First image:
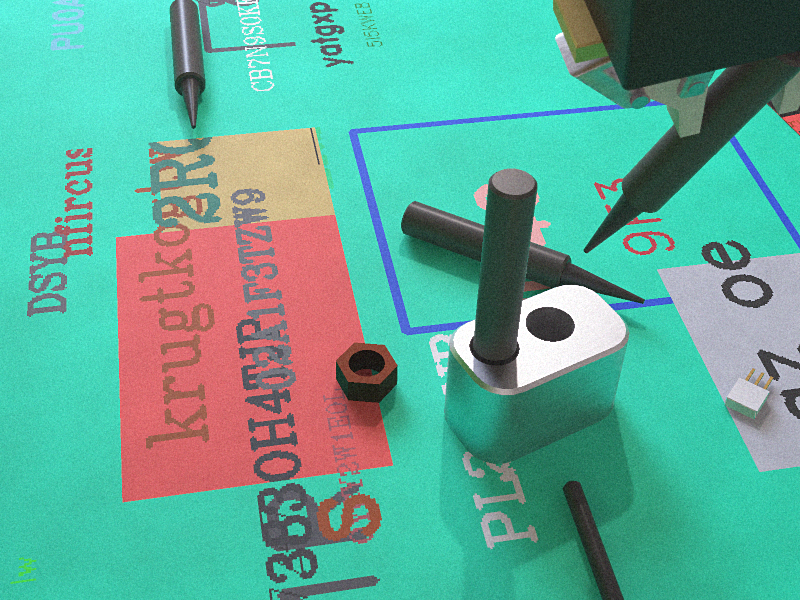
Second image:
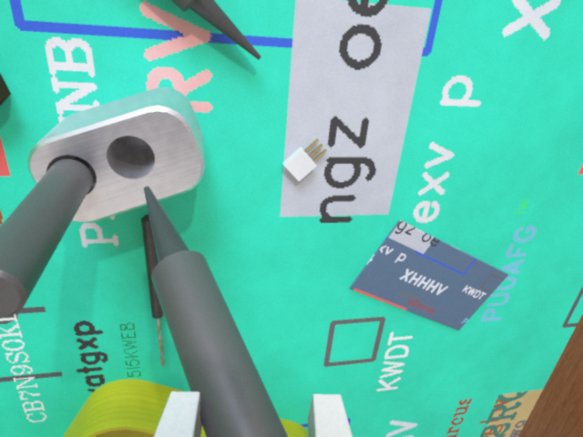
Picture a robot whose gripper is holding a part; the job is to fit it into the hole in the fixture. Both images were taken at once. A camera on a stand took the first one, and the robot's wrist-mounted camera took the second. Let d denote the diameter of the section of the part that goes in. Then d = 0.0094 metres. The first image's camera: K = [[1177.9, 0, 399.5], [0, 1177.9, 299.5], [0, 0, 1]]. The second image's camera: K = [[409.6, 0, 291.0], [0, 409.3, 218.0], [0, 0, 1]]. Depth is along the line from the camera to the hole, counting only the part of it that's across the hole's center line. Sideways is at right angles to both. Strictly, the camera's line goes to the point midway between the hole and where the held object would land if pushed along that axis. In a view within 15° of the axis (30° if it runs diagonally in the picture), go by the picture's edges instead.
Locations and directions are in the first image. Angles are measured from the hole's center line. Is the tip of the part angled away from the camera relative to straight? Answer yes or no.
yes

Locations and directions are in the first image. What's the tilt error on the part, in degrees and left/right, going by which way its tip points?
24° left

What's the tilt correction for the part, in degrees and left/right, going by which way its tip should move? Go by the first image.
24° right

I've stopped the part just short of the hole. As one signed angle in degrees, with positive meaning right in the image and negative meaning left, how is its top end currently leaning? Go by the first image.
24°

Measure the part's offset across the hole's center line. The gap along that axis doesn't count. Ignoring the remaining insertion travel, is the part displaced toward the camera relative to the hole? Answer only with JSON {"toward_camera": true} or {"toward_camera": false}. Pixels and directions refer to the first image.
{"toward_camera": false}

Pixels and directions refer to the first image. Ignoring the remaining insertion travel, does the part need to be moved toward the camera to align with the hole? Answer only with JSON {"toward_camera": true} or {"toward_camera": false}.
{"toward_camera": true}

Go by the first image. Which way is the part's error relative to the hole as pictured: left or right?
Right
